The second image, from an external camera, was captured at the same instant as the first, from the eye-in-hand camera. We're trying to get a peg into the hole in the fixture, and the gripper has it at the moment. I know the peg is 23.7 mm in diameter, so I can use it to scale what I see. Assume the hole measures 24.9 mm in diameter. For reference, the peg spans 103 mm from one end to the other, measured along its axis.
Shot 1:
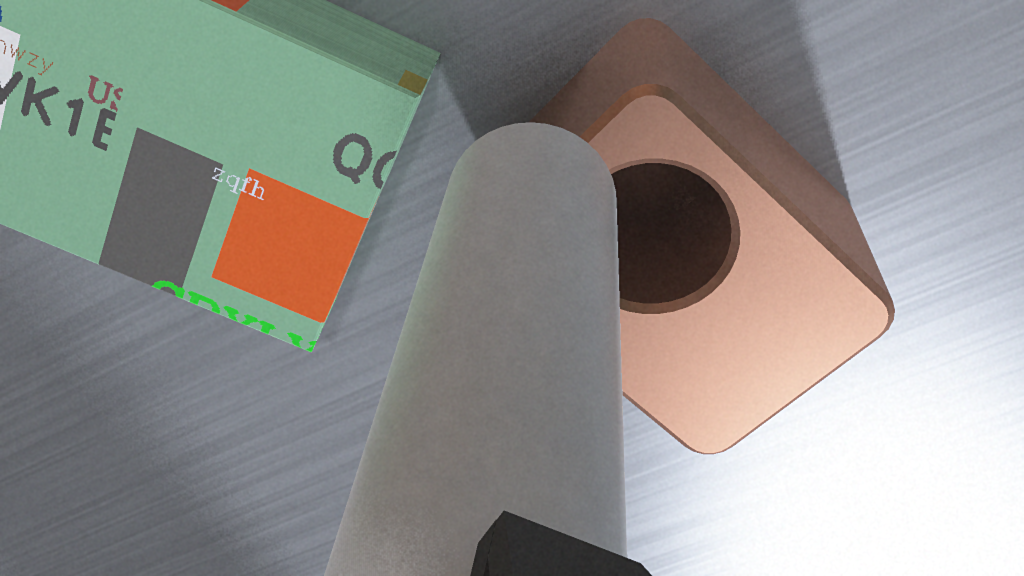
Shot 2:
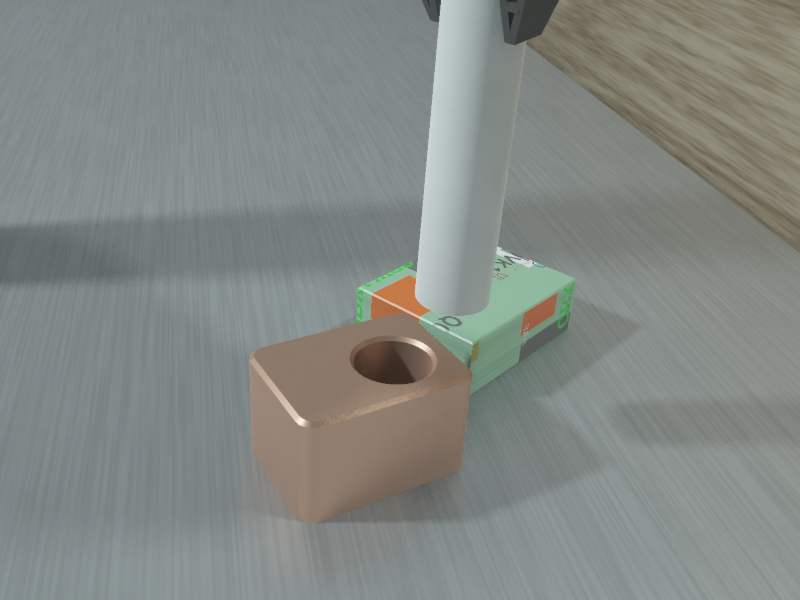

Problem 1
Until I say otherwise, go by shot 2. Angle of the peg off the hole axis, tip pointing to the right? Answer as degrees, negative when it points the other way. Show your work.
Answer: Tip at [452, 295]
50 mm back along its center line: [469, 146]
If it were straight, that would be at [467, 145]
The difference has a component of 2.3 px to the right
At about 3.49 px/mm, that's 2.3 / 3.49 = 0.7 mm
Its back end leans asin(0.7 / 50) = 1° that way, so its tip points to the left
=> -1
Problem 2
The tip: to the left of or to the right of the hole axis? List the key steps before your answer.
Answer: Tip at [452, 295], hole at [393, 359]
Gap along the axis ≈ 16.0 mm
Pushed straight in, it lands at [448, 338]
Its miss has a component of 52.7 px to the right
Scale that way ≈ 3.14 px/mm
Offset = 52.7 / 3.14 = 16.8 mm
=> right
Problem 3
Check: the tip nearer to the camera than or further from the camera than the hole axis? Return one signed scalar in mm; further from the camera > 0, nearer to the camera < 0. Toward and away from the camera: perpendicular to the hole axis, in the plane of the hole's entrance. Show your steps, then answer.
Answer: Shot 2: tip at [452, 295], hole at [393, 359]
Shot 1: tip at [531, 203], hole at [651, 239]
Let g be the gap along the axis, d the offset away from shot 2's camera, and s the offset to the right in shot 2
s ≈ 16.8 mm
In shot 2 it looks 21.0 mm out along the axis: 0.83 g + 0.55 d - 0.02 s = 21.0
In shot 1 it looks -16.4 mm across the axis (right is positive): -0.99 d - 0.12 s = -16.4
Solving: g = 16.1 mm, d = 14.5 mm
=> 14.5
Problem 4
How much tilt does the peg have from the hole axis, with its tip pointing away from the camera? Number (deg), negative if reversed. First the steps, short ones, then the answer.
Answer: If it were straight, the peg would be seen about 61° from end-on
It's seen about 60° from end-on
Its back end leans 61 - 60 = 1° nearer to the camera, so its tip points further from the camera
=> 1
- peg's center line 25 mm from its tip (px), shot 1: [519, 287]
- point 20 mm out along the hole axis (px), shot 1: [655, 302]
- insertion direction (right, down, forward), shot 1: [0.09, -0.49, 0.87]
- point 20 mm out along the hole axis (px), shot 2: [397, 303]
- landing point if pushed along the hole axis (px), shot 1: [538, 159]
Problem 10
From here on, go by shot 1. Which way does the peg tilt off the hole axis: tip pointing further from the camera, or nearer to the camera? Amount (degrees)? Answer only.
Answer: further, 1°
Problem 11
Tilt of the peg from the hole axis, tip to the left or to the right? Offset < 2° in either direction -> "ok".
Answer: ok
